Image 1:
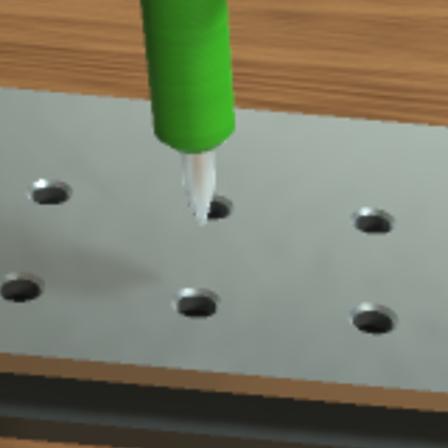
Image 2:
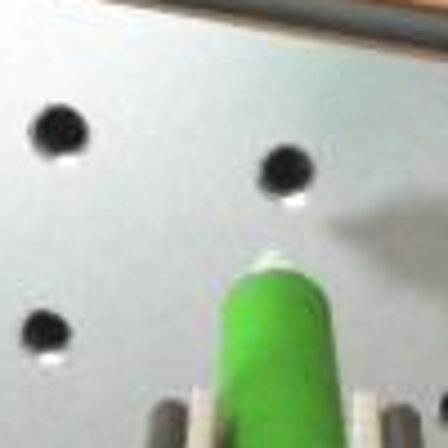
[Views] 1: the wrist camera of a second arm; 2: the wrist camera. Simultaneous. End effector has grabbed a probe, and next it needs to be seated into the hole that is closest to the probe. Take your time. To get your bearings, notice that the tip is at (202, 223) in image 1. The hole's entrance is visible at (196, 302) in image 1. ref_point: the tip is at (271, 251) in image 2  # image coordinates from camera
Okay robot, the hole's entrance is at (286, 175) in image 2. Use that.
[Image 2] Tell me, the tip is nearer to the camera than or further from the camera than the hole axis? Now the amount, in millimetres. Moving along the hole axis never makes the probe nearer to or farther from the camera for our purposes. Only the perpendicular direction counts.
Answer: further, 4 mm
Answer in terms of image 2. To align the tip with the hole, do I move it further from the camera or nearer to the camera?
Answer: nearer
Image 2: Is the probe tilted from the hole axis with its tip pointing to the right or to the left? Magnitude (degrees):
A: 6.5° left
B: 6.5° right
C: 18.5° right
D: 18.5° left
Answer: A
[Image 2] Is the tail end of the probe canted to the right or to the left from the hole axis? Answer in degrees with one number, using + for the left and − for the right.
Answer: -6.5
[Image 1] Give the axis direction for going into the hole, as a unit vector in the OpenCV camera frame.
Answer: [-0.07, 0.78, 0.62]
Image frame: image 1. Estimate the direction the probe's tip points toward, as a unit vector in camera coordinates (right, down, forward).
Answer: [0.05, 0.78, 0.62]
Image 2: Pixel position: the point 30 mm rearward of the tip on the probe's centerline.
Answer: (278, 391)
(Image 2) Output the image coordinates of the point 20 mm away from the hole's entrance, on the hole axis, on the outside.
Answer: (269, 249)
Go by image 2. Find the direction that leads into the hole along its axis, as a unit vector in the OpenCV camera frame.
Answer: [0.10, -0.55, 0.83]
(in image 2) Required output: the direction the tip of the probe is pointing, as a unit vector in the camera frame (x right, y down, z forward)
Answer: [-0.02, -0.55, 0.83]
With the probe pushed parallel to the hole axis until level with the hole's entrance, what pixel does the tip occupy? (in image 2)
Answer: (280, 212)
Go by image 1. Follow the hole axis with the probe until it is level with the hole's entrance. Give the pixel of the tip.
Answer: (199, 284)
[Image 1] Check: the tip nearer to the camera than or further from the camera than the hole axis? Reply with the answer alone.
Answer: further
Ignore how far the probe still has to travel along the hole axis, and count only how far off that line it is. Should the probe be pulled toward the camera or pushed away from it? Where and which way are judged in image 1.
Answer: pulled
